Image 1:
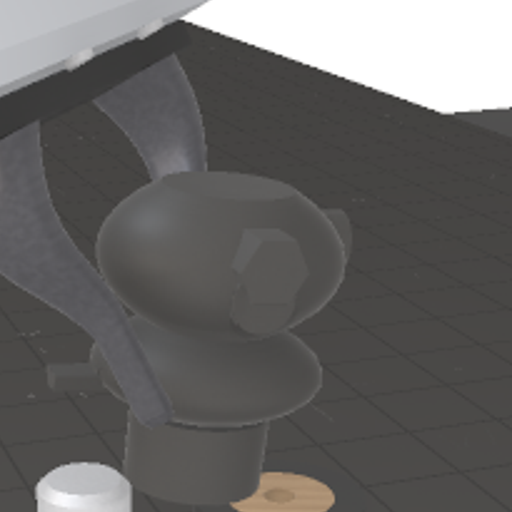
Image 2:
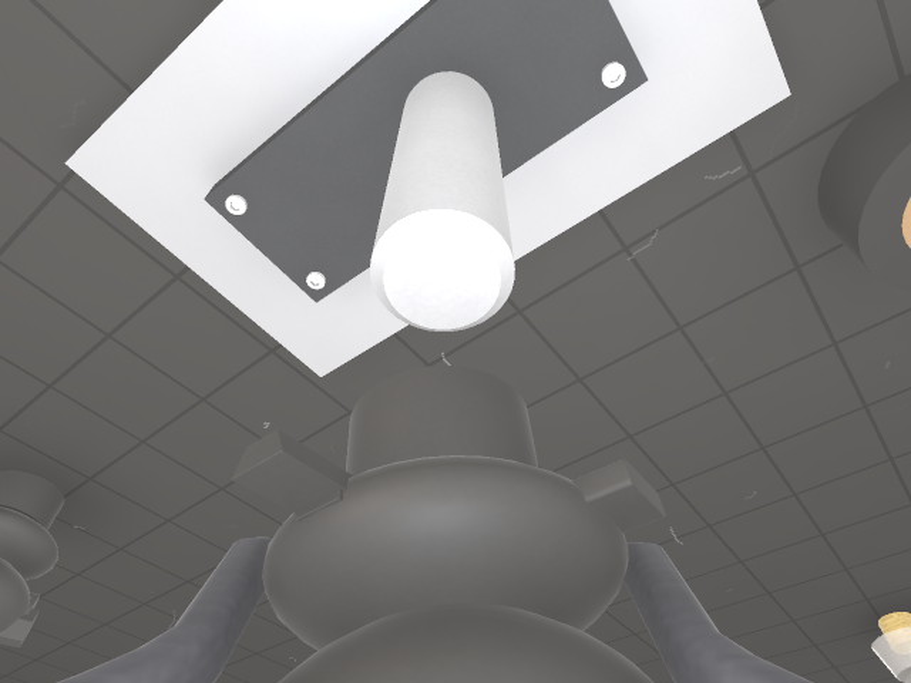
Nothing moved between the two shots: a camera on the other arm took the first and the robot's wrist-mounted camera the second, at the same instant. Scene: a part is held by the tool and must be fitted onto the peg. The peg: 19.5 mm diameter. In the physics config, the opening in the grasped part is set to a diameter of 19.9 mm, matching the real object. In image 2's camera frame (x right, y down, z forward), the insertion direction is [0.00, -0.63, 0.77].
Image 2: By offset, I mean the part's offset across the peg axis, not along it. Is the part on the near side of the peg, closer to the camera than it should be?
No

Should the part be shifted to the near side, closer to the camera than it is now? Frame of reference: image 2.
Yes

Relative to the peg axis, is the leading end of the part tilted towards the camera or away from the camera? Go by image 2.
Towards

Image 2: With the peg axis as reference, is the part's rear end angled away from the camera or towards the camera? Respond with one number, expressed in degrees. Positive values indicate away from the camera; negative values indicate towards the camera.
4

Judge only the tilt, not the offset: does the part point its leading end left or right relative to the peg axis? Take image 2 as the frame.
Left
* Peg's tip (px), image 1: [83, 478]
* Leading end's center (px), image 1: [191, 477]
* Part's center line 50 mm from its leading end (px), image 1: [223, 222]
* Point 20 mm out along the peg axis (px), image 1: [82, 387]
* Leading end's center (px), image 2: [439, 426]
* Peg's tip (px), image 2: [442, 283]
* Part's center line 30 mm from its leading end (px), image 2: [451, 632]
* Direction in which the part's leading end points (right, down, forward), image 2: [-0.06, -0.69, 0.72]
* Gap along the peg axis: 4.1 mm
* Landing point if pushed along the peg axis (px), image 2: [440, 406]
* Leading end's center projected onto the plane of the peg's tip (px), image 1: [190, 496]
